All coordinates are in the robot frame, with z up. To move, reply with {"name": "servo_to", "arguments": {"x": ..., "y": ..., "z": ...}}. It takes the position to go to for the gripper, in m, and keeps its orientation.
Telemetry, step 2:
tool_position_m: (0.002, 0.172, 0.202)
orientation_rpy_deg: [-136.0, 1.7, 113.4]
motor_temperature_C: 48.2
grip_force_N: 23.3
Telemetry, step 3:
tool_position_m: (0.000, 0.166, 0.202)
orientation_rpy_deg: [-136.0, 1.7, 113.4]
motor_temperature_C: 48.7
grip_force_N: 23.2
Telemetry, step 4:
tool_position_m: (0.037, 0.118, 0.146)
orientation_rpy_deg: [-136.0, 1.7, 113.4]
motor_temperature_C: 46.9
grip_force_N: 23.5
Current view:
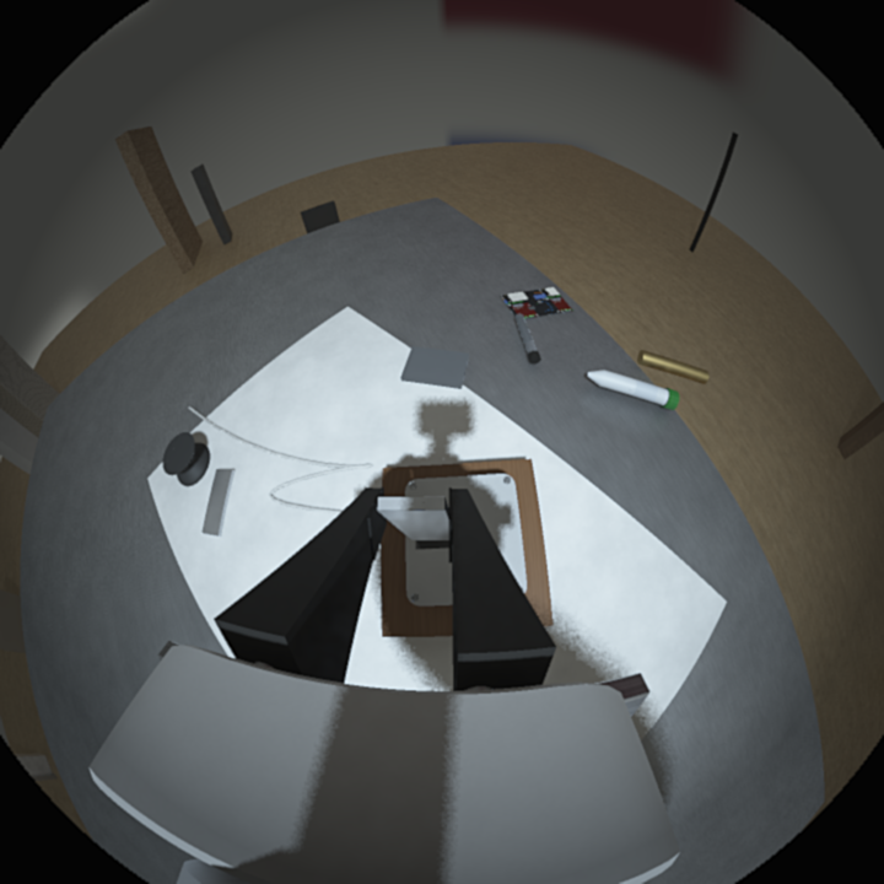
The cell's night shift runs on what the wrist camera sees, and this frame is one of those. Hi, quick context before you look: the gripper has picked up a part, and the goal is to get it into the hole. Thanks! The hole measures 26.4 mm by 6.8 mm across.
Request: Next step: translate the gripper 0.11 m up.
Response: {"name": "servo_to", "arguments": {"x": 0.037, "y": 0.118, "z": 0.256}}
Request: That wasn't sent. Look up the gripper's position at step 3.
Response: (0.000, 0.166, 0.202)
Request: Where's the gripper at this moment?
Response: (0.037, 0.118, 0.146)
